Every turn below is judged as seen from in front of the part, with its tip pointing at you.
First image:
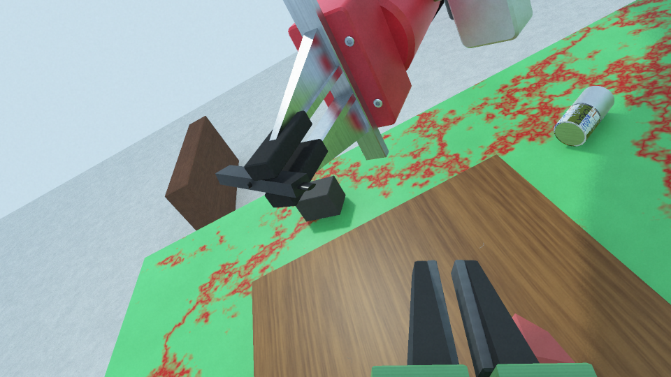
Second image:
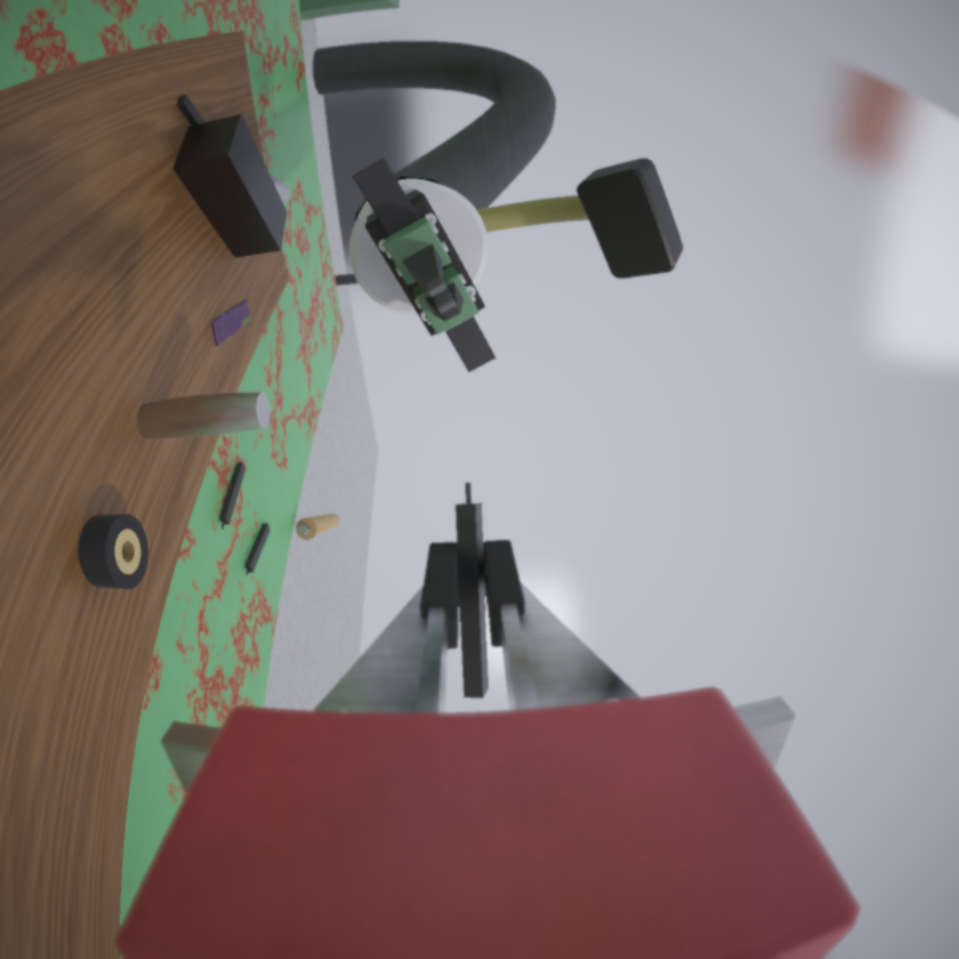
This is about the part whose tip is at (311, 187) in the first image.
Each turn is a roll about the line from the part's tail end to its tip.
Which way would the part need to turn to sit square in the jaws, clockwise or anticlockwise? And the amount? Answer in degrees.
13 degrees anticlockwise
